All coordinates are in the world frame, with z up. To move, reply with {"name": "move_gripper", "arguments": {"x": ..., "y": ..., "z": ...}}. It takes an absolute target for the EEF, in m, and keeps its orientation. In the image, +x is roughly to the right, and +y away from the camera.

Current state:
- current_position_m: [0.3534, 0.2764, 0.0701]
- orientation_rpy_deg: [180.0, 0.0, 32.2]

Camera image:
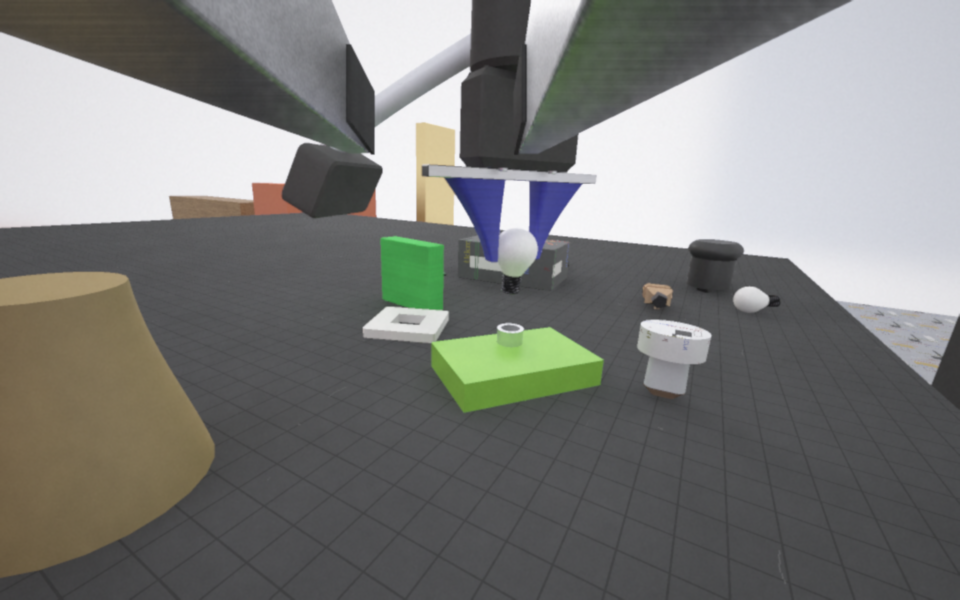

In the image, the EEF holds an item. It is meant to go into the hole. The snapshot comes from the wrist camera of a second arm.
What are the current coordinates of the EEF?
[0.3534, 0.2764, 0.0701]
